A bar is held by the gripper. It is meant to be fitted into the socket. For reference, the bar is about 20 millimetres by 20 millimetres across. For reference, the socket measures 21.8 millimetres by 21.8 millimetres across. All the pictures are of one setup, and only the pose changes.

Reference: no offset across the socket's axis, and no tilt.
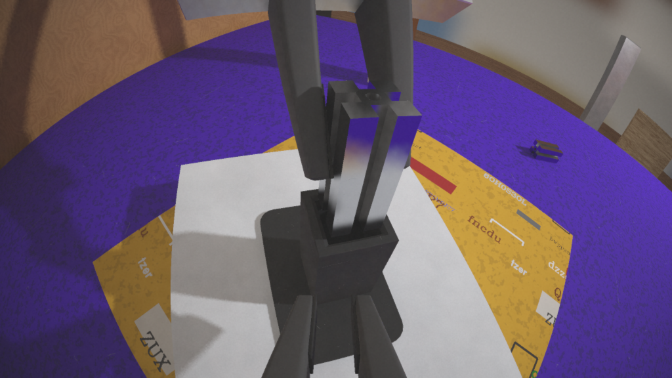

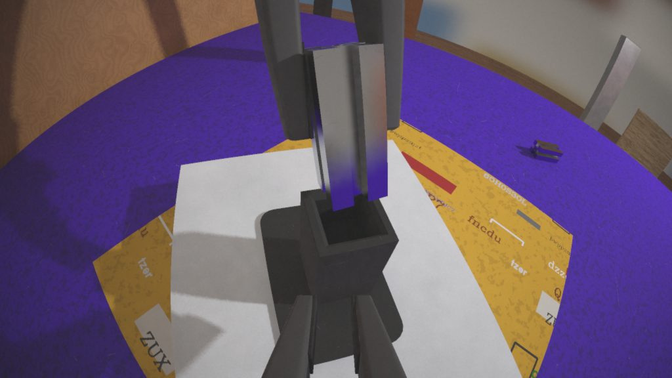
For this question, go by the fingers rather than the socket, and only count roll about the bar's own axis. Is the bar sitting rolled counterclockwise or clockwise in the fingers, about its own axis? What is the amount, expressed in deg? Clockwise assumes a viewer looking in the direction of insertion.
Clockwise, 1°
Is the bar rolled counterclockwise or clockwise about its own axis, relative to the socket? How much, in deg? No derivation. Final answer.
Counterclockwise, 2°
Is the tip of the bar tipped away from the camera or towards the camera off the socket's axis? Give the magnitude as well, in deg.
Towards, 13°
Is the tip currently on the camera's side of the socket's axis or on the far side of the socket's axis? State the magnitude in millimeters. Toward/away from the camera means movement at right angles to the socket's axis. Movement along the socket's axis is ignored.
Far side, 1.6 mm
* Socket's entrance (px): (348, 214)
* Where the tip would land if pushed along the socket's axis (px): (346, 211)
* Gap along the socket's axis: 13.1 mm

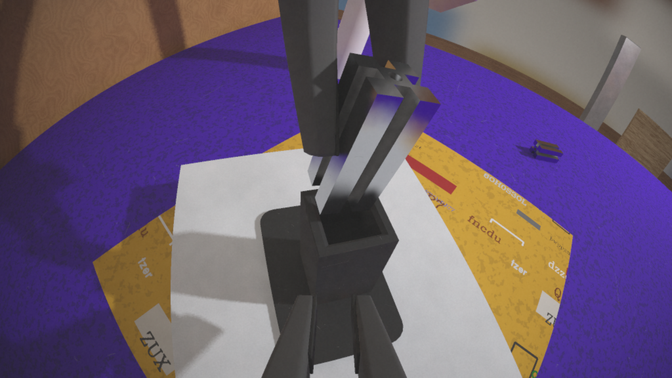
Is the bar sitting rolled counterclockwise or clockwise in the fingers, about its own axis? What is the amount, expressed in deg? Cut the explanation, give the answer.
Clockwise, 5°
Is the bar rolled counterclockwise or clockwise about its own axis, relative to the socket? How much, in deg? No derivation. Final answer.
Counterclockwise, 1°
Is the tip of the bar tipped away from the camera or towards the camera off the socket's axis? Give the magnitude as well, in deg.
Away, 2°
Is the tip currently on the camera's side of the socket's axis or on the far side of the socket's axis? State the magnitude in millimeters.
Far side, 3.5 mm
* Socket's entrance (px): (348, 214)
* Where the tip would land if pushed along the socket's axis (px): (335, 205)
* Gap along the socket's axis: 9.2 mm

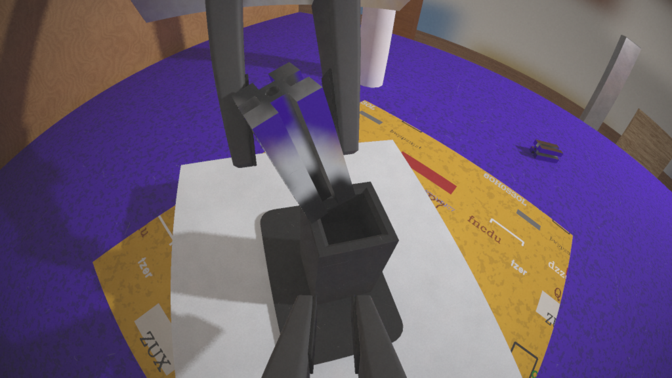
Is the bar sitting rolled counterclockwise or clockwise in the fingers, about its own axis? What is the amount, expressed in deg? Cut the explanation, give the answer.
Counterclockwise, 17°
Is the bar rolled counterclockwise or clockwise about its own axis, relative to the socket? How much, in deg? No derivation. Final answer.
Counterclockwise, 16°
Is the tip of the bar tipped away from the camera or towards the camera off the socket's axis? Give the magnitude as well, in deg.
Away, 11°
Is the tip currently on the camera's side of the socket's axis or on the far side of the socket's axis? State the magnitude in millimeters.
Far side, 5.5 mm
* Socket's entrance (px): (348, 214)
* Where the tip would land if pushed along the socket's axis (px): (319, 199)
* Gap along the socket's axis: 4.7 mm

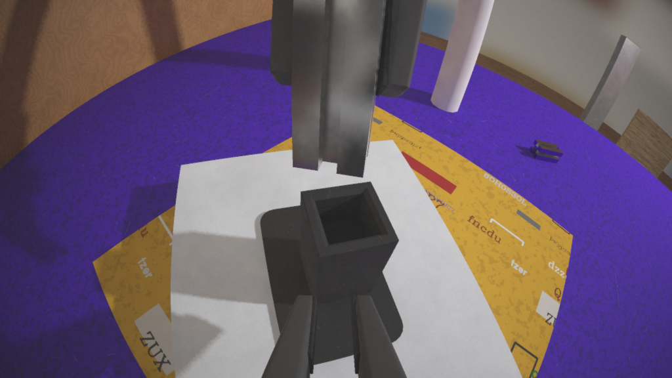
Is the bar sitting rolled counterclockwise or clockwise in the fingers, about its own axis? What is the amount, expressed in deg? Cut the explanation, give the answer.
Clockwise, 9°
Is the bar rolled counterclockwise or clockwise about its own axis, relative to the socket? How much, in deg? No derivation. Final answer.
Clockwise, 28°
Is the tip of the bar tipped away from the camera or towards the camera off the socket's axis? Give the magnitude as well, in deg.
Towards, 12°
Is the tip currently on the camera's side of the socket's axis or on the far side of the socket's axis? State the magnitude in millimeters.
Camera's side, 3.6 mm
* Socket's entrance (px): (348, 214)
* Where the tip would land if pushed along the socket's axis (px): (326, 218)
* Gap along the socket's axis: 32.1 mm

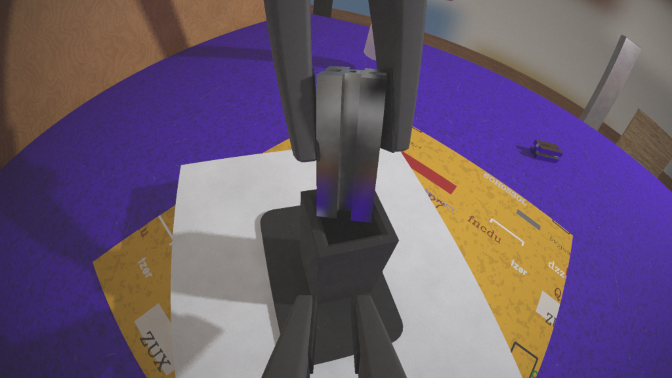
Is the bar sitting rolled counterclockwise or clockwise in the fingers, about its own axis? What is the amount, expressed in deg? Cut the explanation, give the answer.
Clockwise, 27°
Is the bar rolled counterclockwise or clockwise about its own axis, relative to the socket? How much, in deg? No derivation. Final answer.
Clockwise, 27°
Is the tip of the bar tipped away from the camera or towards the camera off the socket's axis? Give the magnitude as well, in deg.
Towards, 14°
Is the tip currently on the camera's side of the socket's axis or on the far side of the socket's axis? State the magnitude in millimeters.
Far side, 2.3 mm
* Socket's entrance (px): (348, 214)
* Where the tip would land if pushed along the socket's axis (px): (346, 209)
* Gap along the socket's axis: 3.7 mm

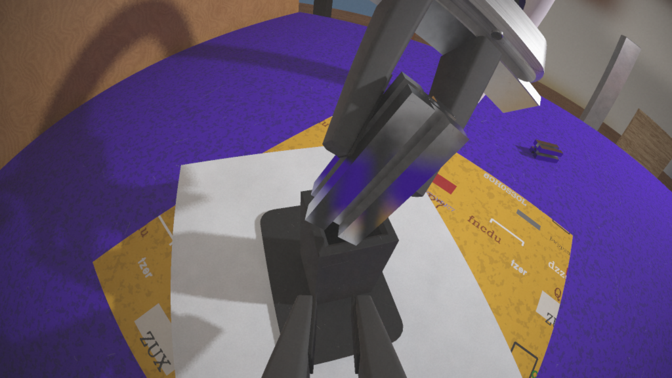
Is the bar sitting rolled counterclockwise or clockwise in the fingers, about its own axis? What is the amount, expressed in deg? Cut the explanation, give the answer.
Clockwise, 1°
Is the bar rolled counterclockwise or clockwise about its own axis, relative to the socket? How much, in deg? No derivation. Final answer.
Clockwise, 24°
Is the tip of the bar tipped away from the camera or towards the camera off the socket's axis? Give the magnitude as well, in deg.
Towards, 10°
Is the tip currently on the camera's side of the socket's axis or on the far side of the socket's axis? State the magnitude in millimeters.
Camera's side, 7.9 mm
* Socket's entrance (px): (348, 214)
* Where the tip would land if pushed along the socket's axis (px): (331, 228)
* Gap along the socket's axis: 9.7 mm

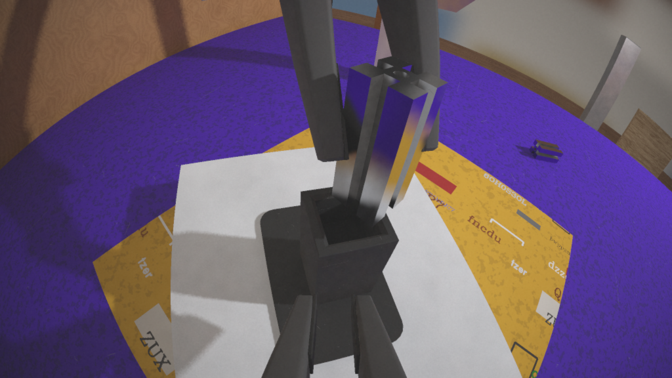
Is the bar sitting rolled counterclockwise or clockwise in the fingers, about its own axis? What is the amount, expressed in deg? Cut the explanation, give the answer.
Counterclockwise, 30°
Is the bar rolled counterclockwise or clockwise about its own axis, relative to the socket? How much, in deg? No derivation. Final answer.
Counterclockwise, 30°
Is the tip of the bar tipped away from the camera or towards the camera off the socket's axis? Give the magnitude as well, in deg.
0°
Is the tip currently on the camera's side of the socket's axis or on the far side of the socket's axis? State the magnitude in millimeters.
Far side, 3.9 mm
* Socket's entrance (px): (348, 214)
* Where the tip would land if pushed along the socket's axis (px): (364, 210)
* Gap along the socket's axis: 8.6 mm
